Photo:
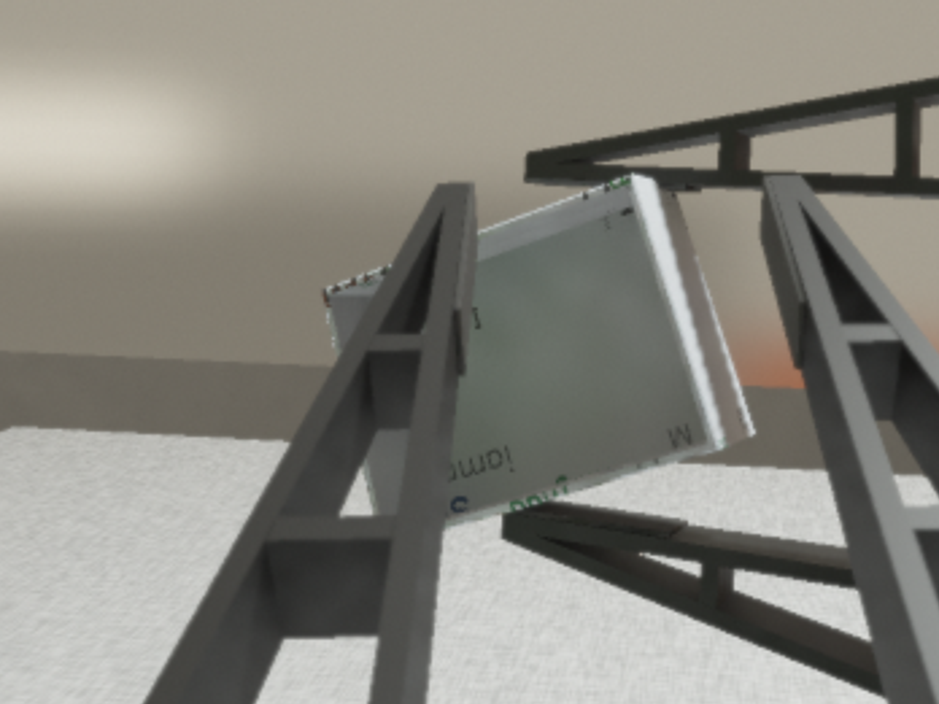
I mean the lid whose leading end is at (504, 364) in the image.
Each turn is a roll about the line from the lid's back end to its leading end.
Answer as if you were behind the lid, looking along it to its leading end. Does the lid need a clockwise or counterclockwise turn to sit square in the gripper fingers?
counterclockwise

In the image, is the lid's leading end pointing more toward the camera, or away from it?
toward

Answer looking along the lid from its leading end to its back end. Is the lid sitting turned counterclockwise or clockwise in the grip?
counterclockwise

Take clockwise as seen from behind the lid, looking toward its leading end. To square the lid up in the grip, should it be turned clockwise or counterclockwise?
counterclockwise

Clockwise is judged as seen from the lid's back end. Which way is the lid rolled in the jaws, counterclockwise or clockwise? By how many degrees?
clockwise, 22°
